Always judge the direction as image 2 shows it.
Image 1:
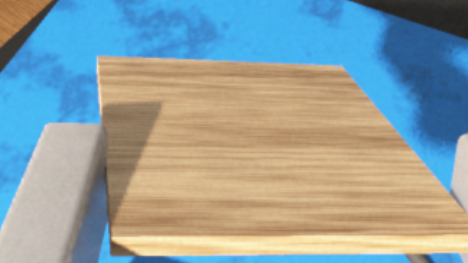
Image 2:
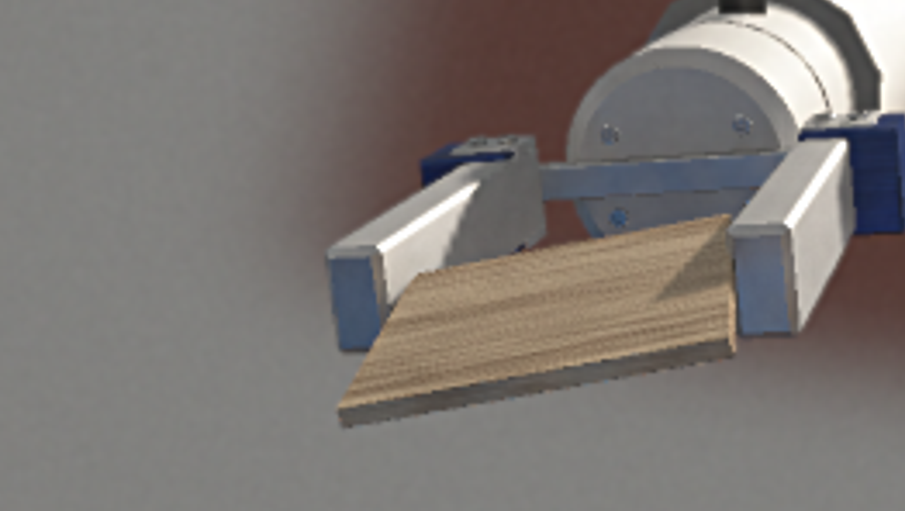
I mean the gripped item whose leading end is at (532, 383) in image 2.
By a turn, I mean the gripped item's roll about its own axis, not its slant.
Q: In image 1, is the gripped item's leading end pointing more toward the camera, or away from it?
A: Away

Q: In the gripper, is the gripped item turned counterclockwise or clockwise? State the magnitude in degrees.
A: 5 degrees counterclockwise

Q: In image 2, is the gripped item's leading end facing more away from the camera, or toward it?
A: Toward
